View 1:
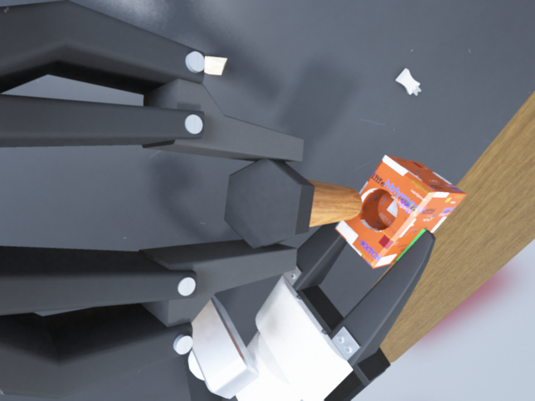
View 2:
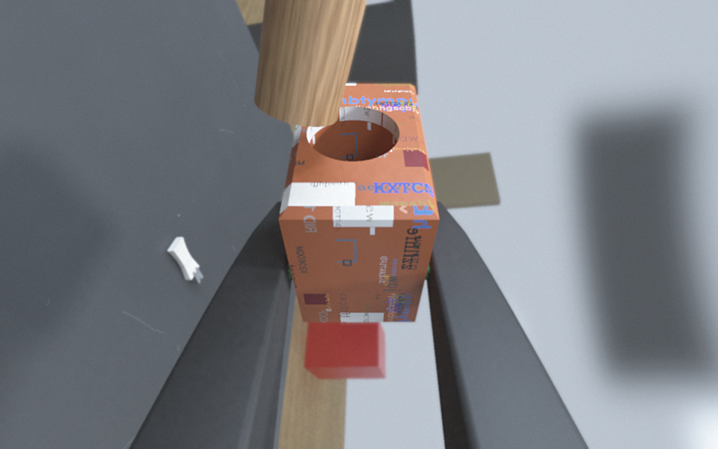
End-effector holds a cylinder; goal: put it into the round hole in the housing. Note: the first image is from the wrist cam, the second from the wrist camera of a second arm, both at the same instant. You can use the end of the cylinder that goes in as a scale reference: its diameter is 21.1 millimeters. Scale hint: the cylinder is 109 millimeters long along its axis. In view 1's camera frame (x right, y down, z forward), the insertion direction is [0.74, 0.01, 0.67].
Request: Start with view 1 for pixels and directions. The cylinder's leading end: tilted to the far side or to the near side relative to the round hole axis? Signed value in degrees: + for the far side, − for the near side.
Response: 20
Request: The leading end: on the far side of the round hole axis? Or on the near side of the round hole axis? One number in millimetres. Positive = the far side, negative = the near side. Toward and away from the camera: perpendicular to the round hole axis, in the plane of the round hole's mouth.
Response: 14.9
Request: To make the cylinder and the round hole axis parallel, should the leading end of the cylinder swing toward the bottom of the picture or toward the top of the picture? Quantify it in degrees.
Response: 0°
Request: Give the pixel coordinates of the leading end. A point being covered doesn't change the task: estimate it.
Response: (345, 203)
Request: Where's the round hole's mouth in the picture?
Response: (376, 209)
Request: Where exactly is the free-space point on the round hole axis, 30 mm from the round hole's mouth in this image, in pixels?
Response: (349, 210)
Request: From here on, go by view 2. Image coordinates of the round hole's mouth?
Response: (353, 131)
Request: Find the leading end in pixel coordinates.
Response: (297, 107)
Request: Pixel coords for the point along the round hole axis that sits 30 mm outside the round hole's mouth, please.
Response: (351, 21)
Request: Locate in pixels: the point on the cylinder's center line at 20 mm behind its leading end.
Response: (312, 22)
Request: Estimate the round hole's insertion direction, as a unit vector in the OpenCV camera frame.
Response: [0.00, 0.66, 0.75]
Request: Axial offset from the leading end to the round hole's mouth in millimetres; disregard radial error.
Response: 11.7 mm
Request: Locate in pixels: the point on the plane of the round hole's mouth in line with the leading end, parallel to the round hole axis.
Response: (302, 145)
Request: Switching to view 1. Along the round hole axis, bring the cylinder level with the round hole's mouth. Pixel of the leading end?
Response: (355, 203)
